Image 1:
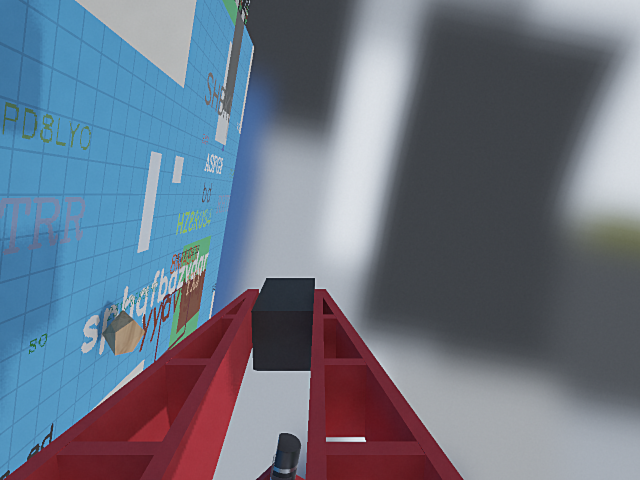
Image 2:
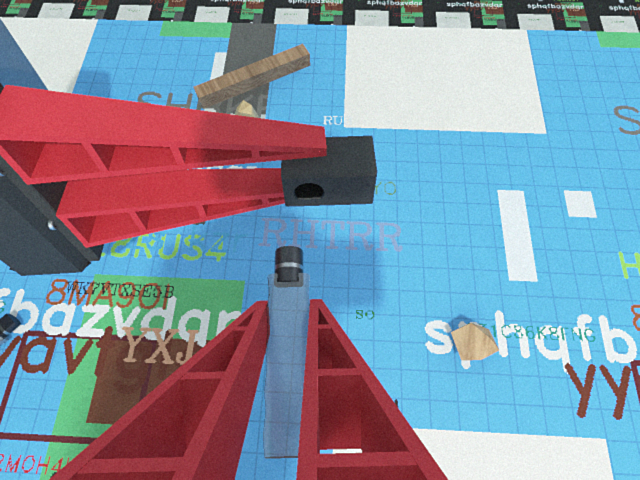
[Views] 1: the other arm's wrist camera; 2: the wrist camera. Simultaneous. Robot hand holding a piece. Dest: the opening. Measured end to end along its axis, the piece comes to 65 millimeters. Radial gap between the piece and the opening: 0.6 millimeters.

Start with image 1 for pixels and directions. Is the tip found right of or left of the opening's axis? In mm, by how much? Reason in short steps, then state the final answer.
Tip at (286,442), opening at (285,357)
Gap along the axis ≈ 26.6 mm
Pushed straight in, it lands at (285,368)
Its miss has a component of 0.3 px left
Scale that way ≈ 3.04 px/mm
Offset = 0.3 / 3.04 = 0.1 mm
=> Left, 0.1 mm

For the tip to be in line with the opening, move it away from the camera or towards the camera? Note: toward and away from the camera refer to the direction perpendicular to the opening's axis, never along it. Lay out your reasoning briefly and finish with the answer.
Image 1: tip at (286,442), opening at (285,357)
Image 2: tip at (289,250), opening at (308,193)
Let g be the gap along the axis, d the offset away from image 1's camera, and s the offset to the right in image 1
s ≈ -0.1 mm
In image 1 it looks 27.1 mm out along the axis: 0.89 g - 0.45 d = 27.1
In image 2 it looks -7.4 mm across the axis (right is positive): 1.0 d + 0.06 s = -7.4
Solving: g = 26.7 mm, d = -7.4 mm
=> Away
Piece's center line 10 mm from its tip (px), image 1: (282,468)
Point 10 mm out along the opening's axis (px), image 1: (286,384)
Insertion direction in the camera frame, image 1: [0.00, -0.98, -0.19]
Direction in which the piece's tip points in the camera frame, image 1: [0.17, -0.97, -0.18]
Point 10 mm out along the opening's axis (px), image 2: (309,213)
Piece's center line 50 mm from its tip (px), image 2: (287,402)
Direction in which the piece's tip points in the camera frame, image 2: [-0.02, -0.92, 0.39]
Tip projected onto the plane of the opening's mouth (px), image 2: (290,192)
